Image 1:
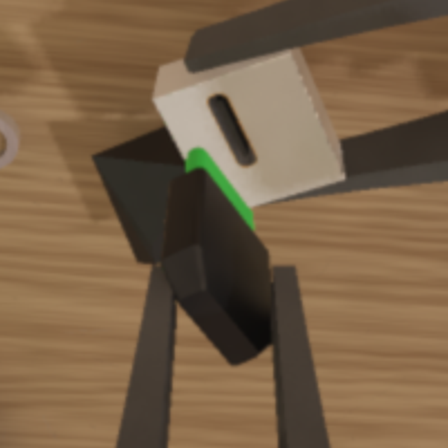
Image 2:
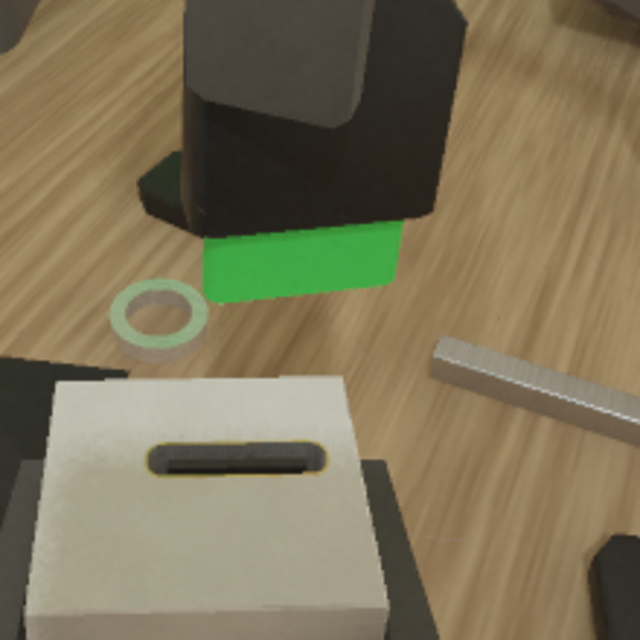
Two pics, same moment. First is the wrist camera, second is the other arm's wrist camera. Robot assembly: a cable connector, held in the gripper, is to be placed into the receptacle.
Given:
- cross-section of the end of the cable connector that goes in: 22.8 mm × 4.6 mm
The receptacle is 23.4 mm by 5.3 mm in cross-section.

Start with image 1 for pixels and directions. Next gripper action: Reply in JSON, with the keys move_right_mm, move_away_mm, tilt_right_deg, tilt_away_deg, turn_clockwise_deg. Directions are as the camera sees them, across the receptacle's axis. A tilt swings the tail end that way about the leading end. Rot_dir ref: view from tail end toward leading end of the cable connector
{"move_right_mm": 2.0, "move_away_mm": 6.3, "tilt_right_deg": -2, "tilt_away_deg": 2, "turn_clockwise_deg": 9}
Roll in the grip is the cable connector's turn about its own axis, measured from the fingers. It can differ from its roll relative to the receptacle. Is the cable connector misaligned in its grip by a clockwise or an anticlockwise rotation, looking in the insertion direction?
Anticlockwise
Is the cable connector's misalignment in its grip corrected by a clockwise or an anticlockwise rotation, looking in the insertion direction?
Clockwise
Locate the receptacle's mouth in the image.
(232, 131)
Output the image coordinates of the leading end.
(220, 185)
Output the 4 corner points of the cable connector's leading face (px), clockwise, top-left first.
(183, 153), (201, 143), (256, 216), (238, 225)
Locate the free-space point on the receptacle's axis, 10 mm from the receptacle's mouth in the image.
(231, 155)
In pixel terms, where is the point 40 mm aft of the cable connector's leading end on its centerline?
(219, 327)
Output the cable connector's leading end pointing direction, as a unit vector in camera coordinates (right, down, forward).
[0.00, -0.43, 0.90]
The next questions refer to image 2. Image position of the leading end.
(299, 282)
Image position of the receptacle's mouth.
(237, 458)
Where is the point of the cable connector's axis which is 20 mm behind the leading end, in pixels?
(313, 137)
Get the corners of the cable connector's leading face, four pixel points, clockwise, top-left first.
(199, 279), (385, 259), (399, 285), (206, 306)
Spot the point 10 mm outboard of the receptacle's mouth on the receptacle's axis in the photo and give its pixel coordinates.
(238, 402)
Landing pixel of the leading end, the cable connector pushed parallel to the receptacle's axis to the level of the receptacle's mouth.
(288, 463)
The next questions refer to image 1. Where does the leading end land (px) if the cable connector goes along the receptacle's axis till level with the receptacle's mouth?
(225, 109)
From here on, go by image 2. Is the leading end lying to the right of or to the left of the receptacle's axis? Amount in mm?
Right, 6.7 mm
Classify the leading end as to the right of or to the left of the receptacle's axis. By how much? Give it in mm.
Right, 6.7 mm
